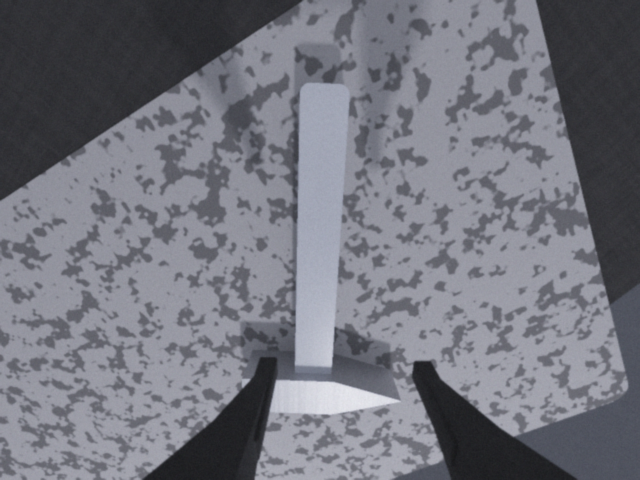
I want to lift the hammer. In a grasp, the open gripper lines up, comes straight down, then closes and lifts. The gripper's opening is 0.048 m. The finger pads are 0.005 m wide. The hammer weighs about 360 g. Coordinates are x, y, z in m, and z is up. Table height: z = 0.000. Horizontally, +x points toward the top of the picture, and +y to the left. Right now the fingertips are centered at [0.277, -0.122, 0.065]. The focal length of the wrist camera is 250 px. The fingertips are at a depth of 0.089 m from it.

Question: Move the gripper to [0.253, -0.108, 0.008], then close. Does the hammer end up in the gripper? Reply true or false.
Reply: true
